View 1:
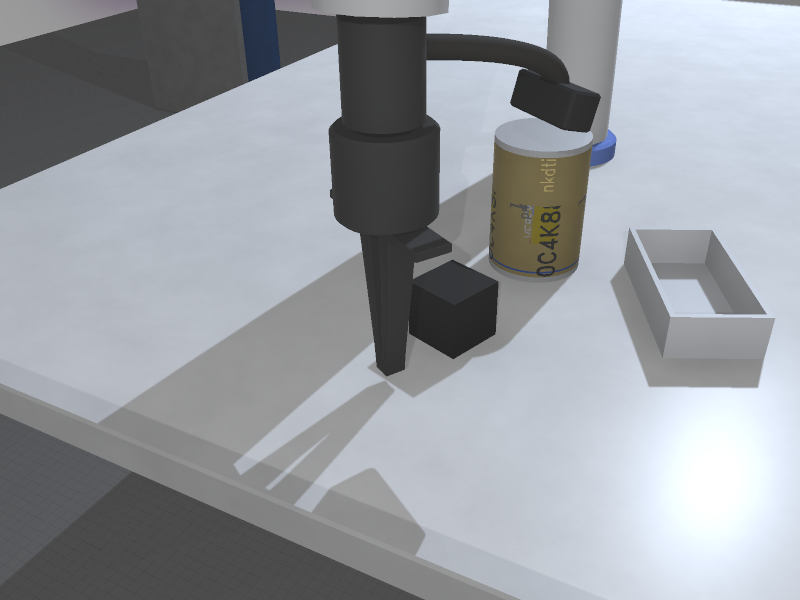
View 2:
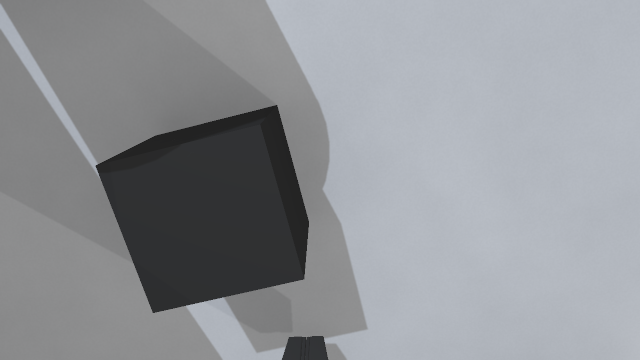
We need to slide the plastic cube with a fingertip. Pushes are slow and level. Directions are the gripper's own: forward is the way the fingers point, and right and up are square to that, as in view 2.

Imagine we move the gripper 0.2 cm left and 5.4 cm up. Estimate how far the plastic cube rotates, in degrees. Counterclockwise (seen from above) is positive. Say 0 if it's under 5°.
18
